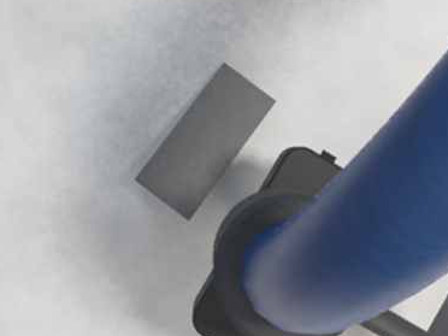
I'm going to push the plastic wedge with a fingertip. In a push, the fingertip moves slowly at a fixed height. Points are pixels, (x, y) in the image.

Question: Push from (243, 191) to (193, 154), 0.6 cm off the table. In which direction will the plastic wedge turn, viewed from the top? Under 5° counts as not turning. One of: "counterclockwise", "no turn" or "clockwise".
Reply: no turn
